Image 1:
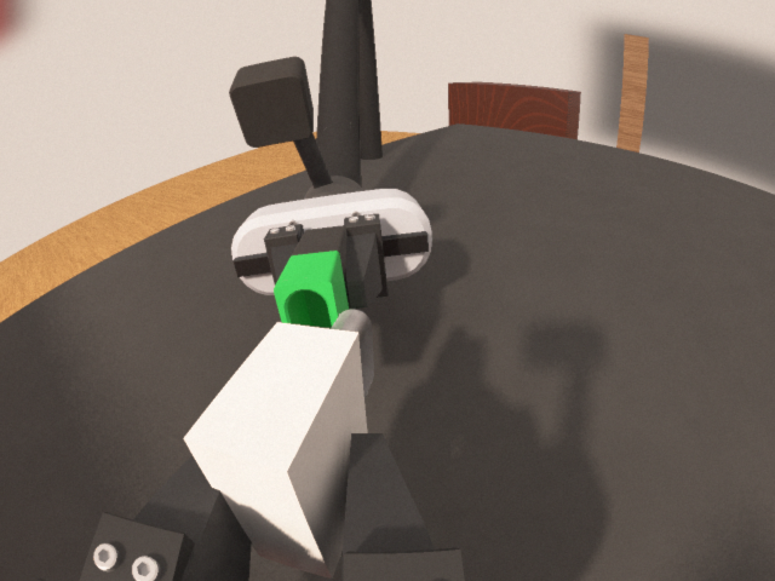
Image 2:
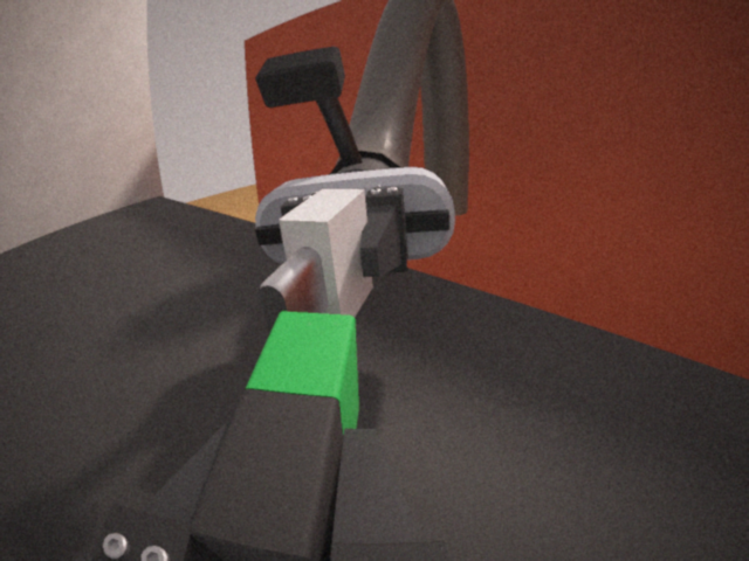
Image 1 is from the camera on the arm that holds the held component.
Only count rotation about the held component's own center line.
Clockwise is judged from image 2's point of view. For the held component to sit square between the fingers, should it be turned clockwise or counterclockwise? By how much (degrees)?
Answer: 2 deg counterclockwise

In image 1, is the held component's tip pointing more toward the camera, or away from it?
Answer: Away

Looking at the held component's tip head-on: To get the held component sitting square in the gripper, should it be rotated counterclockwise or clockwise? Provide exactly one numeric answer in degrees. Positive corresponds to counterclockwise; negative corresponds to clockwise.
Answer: 2

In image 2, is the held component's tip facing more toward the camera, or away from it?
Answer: Toward

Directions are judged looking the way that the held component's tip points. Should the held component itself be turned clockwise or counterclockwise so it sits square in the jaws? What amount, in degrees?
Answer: 2 deg clockwise
